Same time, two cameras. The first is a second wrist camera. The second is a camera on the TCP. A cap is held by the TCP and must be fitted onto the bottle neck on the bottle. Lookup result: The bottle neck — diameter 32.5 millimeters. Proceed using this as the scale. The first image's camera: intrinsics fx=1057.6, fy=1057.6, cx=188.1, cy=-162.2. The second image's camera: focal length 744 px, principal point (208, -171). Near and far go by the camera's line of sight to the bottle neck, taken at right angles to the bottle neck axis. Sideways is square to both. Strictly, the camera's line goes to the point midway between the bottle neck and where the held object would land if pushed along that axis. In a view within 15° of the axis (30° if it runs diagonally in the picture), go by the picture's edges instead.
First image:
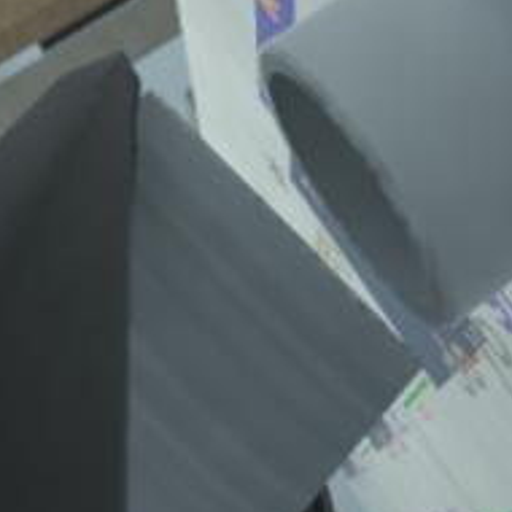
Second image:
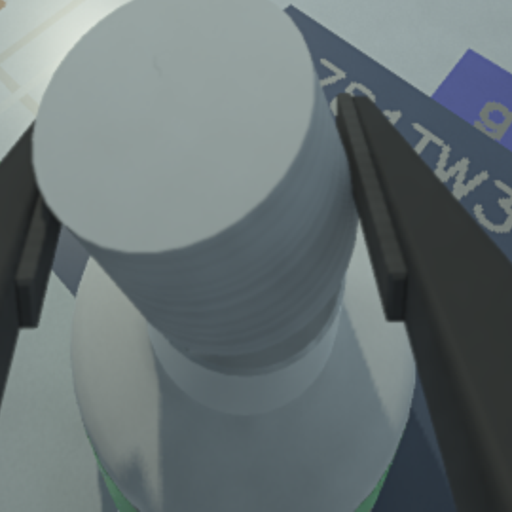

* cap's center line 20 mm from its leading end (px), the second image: (196, 143)
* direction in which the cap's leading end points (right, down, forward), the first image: [0.70, -0.69, 0.18]
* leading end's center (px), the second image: (235, 212)
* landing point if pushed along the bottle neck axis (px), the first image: (334, 181)
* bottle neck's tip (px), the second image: (241, 251)
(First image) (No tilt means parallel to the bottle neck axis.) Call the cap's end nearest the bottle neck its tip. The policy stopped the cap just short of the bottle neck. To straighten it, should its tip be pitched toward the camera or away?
Its tip should be pitched away from the camera.
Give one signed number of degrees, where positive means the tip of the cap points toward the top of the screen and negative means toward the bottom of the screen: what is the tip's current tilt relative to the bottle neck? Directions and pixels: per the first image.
13
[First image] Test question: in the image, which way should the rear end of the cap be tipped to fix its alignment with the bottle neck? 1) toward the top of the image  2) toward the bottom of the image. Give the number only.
1
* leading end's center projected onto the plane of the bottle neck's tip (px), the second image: (235, 233)
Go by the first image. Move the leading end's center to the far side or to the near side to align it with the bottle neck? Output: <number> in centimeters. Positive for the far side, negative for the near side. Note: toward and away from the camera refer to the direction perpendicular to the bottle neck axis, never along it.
-0.28
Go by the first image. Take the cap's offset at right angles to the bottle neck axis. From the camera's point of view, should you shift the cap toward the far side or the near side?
The near side
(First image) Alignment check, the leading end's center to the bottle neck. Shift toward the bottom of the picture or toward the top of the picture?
down
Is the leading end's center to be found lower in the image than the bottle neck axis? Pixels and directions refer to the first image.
no
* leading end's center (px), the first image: (280, 219)
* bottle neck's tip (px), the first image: (343, 185)
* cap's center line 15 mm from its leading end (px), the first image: (179, 332)
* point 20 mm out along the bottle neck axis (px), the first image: (178, 301)
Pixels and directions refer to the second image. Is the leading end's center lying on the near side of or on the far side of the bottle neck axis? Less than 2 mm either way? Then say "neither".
far side
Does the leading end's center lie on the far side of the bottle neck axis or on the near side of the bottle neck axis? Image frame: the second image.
far side
